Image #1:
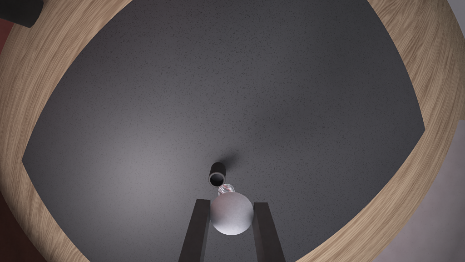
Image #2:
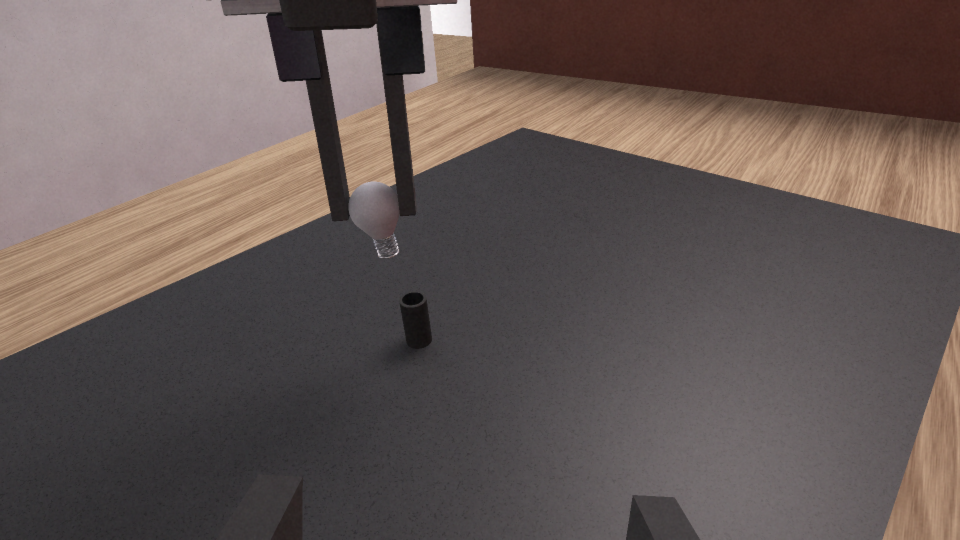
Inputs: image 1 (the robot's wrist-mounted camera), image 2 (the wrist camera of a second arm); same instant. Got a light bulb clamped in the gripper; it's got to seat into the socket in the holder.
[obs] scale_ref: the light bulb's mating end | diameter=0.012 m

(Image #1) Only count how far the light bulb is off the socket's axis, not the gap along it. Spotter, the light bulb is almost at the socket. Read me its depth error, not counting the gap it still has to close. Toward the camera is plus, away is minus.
+8 mm

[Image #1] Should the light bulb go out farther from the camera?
Yes

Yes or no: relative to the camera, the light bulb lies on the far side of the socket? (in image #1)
No

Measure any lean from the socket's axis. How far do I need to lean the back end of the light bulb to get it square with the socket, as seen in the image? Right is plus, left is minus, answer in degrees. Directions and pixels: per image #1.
-7°

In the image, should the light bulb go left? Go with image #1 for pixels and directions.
Yes

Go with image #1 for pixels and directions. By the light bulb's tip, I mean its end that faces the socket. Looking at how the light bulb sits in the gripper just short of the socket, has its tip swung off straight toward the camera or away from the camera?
Its tip has swung 6° toward the camera.

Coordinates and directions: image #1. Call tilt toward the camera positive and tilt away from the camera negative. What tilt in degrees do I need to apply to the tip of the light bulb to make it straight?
-6°
